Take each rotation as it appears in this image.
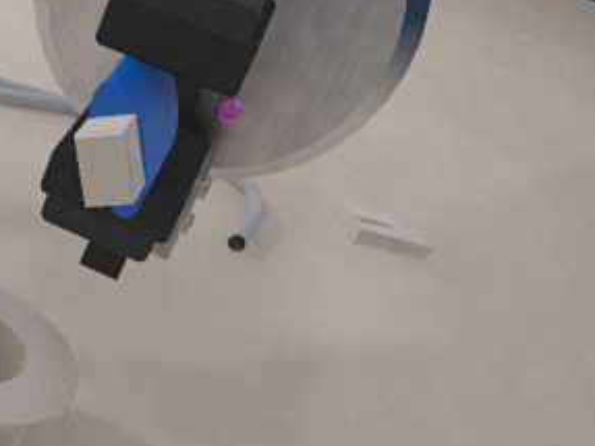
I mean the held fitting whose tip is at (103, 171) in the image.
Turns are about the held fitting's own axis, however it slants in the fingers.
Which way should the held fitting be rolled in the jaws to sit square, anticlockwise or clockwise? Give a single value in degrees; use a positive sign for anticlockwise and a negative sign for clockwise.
-29.4
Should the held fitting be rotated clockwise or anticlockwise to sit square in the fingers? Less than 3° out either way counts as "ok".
clockwise
